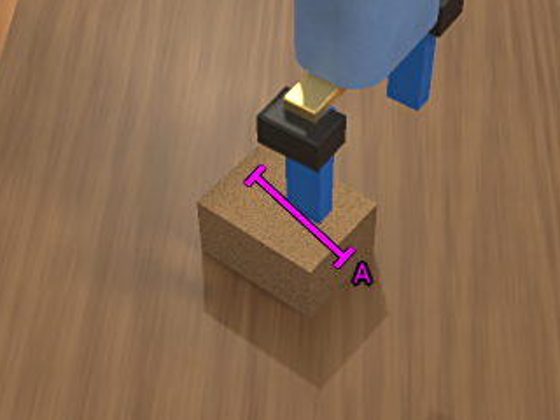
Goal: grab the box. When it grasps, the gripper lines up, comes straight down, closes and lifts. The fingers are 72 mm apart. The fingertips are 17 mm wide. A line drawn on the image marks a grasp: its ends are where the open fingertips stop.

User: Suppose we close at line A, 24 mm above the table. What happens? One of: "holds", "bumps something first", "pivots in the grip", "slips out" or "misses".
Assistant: bumps something first
